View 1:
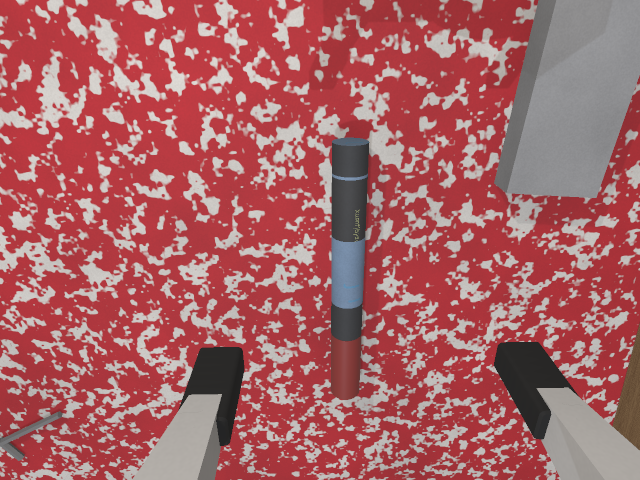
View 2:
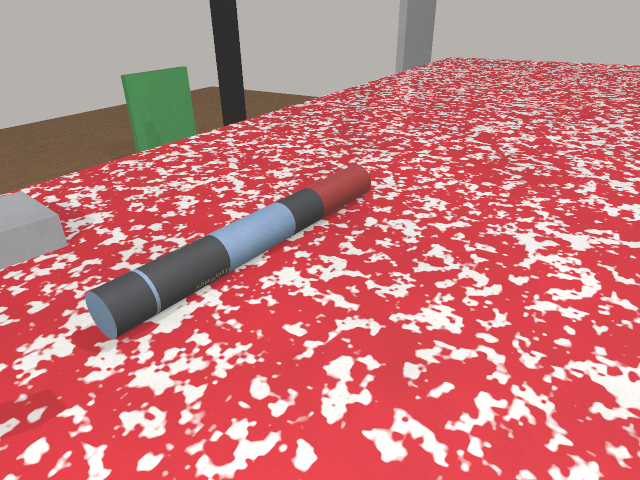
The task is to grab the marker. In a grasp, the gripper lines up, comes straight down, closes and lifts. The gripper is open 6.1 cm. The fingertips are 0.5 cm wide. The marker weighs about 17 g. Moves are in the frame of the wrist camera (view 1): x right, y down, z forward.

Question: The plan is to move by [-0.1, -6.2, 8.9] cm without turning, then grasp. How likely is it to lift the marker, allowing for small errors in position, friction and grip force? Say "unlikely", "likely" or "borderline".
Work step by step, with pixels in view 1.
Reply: Open fingertips: [276, 166] and [412, 164]
Their height above the table: 0.4 cm
Way in: clear.
The fingers overlap it by 1.2 cm from their tips.
Width at the pads: 1.5 cm
Once gripped, the pads press on it head-on.
Weight: about 17 g
Center of mass: [347, 283], 5.9 cm horizontally from the middle of where it's gripped
The pads can hold that.
Answer: likely
